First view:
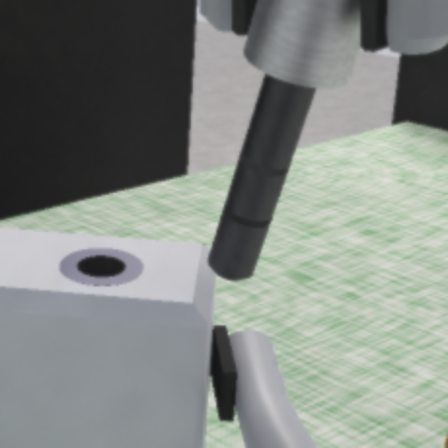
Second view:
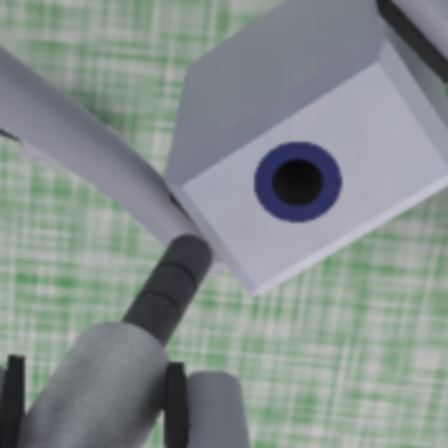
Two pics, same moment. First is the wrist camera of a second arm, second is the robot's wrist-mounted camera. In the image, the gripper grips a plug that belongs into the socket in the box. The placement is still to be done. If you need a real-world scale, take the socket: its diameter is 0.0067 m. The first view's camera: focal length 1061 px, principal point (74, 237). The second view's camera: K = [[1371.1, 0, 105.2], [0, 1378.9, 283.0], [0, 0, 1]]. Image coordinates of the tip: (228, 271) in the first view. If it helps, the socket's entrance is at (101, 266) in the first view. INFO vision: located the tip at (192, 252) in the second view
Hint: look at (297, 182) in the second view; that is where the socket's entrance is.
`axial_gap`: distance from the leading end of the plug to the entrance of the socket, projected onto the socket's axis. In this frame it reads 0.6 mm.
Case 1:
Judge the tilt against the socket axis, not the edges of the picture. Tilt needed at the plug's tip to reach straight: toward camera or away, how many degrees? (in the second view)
Away, 3°
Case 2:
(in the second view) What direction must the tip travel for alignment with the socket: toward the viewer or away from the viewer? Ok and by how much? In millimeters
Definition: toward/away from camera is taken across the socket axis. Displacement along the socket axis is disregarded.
10.6 mm toward
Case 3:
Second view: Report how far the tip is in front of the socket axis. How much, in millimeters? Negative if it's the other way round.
-10.6
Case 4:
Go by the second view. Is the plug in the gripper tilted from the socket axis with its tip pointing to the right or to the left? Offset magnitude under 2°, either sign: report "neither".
right
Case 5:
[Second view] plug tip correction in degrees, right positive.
-12
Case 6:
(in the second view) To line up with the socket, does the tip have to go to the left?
no
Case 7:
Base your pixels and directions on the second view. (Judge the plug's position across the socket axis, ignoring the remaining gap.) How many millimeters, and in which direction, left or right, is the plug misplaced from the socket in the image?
13.4 mm, left
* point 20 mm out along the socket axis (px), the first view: (103, 125)
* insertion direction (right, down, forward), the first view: [0.00, 0.91, 0.42]
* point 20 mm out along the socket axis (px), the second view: (299, 247)
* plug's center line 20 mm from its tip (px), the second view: (147, 326)
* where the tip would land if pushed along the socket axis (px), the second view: (192, 250)
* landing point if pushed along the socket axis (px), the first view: (228, 275)
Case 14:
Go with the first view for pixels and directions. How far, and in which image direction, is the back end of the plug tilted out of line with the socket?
11° to the right
